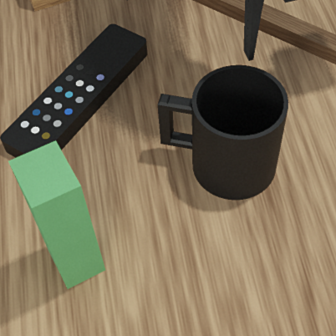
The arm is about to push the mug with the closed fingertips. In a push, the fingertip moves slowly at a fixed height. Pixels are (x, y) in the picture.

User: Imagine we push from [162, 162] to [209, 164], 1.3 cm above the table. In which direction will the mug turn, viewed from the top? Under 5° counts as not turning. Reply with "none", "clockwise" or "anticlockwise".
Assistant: anticlockwise
